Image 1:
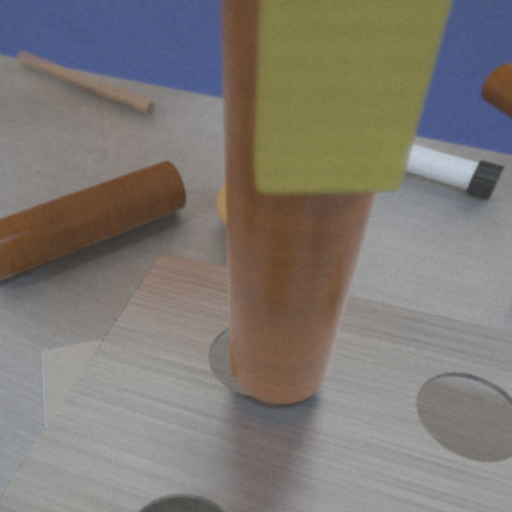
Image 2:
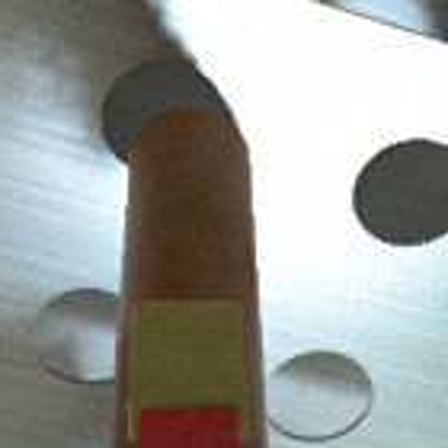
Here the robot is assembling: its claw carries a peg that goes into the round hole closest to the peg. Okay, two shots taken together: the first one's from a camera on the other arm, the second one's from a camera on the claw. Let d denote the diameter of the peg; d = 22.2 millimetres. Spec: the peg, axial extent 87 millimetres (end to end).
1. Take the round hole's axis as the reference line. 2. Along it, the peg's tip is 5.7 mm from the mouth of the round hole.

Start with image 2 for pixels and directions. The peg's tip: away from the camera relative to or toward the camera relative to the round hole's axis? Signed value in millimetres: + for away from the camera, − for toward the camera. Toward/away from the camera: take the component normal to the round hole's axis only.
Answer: +5.7
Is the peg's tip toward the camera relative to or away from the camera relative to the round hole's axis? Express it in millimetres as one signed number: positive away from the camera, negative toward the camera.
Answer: +5.7
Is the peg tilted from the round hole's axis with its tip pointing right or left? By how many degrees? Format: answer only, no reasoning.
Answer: right, 2 degrees
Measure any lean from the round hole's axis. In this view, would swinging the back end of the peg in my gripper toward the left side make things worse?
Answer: Yes
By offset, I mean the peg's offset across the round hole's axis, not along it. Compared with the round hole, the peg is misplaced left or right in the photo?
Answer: Right
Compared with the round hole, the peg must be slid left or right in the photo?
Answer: Left
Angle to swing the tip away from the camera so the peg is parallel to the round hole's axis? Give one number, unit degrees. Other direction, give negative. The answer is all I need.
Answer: +8
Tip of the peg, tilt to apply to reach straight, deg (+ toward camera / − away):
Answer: -8°
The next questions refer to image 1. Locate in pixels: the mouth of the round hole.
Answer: [256, 356]
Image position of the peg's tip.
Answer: [278, 359]
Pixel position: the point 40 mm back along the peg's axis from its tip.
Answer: [293, 234]
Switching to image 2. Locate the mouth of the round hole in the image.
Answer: [163, 120]
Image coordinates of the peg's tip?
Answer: [190, 161]
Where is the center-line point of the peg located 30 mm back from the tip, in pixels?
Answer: [189, 261]
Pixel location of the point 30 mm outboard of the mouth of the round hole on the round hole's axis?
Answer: [165, 194]
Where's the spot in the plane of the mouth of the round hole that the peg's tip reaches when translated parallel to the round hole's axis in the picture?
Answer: [189, 147]
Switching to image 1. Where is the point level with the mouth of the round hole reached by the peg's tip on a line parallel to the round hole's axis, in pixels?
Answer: [276, 375]
